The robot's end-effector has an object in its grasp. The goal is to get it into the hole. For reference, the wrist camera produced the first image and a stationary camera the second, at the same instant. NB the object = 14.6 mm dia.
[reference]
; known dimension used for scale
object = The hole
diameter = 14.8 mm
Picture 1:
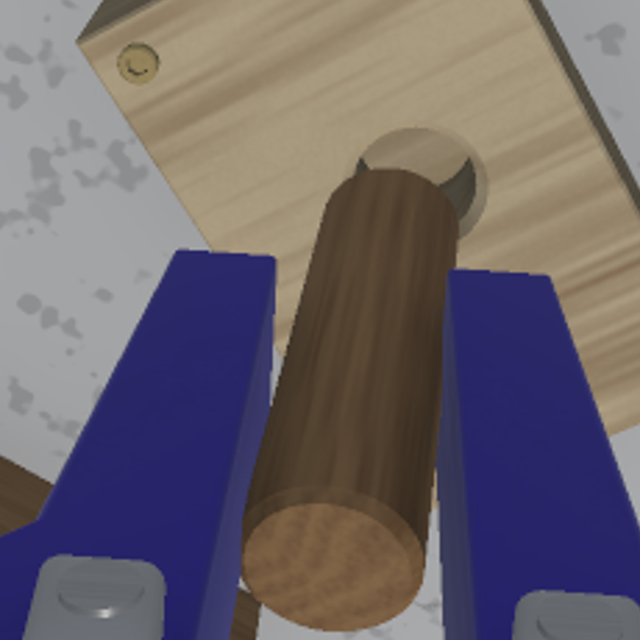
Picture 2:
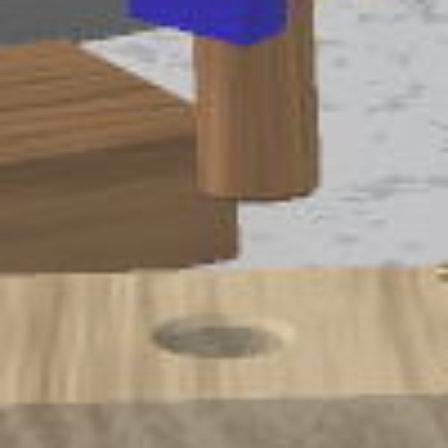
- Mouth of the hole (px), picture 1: (414, 188)
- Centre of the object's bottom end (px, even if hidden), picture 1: (391, 223)
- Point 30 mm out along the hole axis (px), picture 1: (413, 317)
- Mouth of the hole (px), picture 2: (223, 334)
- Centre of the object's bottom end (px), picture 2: (260, 192)
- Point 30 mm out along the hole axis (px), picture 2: (216, 97)
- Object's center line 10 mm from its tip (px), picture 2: (256, 111)
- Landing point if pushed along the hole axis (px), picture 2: (264, 333)
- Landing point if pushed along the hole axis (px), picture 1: (393, 155)
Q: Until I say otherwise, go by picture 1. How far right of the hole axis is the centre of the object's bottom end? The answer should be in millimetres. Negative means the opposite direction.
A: -2.6
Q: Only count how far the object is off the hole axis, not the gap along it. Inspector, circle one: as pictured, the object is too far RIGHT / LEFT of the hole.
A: Left
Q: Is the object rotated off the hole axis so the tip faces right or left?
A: Right
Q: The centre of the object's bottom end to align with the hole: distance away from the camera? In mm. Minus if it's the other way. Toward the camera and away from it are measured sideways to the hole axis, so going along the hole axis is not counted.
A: 4.2
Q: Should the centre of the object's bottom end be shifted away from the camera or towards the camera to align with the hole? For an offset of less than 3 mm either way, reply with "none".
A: Away
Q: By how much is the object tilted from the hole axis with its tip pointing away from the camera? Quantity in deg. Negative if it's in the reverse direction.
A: -4
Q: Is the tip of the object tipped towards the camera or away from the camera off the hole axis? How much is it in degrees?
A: Towards, 4 degrees
